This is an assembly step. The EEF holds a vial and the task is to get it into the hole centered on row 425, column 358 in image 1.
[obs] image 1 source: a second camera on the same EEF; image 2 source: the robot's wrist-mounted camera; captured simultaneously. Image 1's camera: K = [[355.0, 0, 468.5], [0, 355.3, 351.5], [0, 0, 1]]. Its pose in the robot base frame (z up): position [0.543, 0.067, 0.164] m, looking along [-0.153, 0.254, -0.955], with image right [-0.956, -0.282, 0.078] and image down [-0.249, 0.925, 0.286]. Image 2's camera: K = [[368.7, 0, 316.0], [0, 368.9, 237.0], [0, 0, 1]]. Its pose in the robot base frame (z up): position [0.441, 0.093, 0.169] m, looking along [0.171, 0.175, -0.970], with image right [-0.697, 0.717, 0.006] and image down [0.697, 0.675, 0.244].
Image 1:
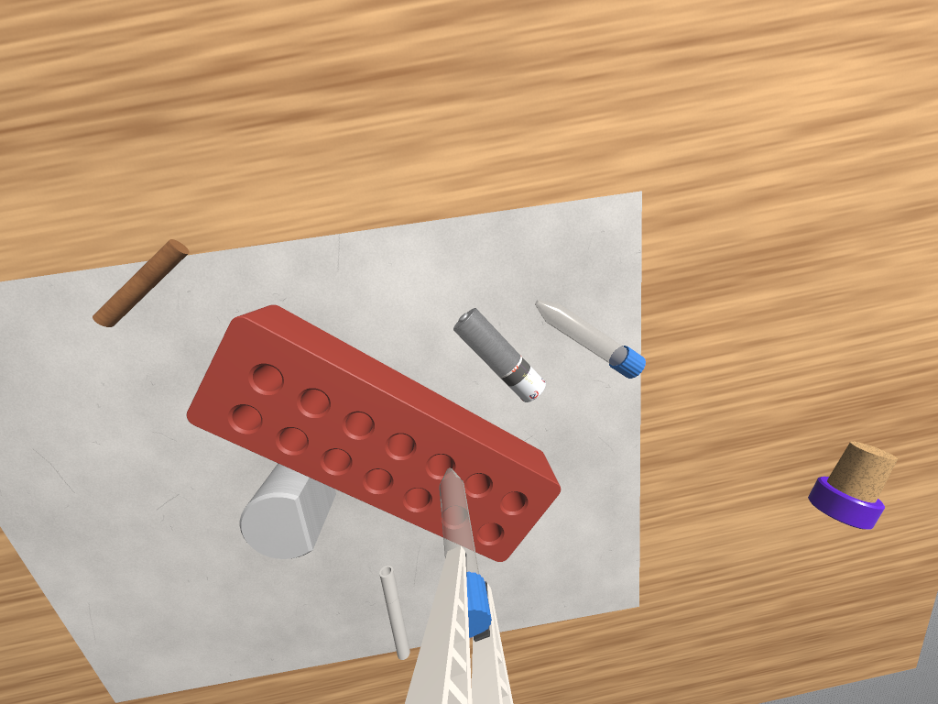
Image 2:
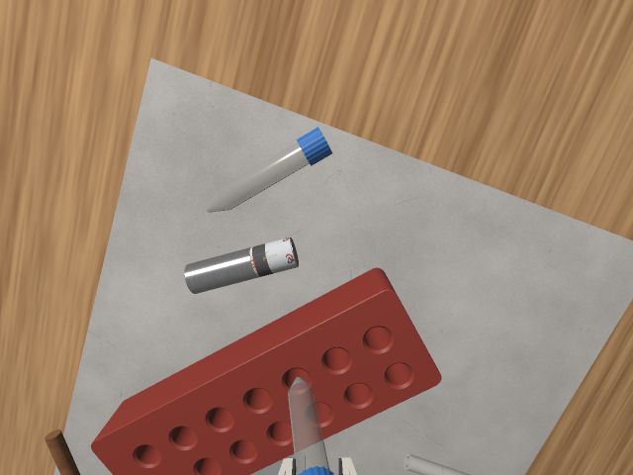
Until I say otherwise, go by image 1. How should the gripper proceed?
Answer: Swing the vial's rear end 4.8° to the left and 6.3° nearer to the camera, pivoting on its leading end. Move the vial 40.9 mm to the left and 12.7 mm nearer to the camera. Then guide it straight in.
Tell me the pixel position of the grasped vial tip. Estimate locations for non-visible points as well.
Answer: [449, 470]
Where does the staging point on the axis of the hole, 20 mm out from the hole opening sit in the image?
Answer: [346, 452]
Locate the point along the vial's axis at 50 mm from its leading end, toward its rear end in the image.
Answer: [464, 586]
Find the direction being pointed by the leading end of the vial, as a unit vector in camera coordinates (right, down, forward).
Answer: [-0.14, -0.40, 0.91]
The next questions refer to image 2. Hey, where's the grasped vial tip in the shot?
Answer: [298, 379]
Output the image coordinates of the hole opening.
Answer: [219, 419]
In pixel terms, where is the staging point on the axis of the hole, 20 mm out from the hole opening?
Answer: [207, 456]
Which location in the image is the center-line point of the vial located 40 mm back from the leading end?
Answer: [310, 456]
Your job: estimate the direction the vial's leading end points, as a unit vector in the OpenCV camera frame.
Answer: [-0.14, -0.25, 0.96]
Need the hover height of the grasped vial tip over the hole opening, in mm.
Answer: 4.4 mm
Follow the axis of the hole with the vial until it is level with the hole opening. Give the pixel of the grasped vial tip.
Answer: [298, 373]
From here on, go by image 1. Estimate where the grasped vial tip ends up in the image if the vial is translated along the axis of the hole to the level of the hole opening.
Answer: [449, 464]
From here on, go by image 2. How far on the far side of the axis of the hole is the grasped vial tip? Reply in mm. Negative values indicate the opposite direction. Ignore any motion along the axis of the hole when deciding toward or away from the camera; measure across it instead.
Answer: -31.0
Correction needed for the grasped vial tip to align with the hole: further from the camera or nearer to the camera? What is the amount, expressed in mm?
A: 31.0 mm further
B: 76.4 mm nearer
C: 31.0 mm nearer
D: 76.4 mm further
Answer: A
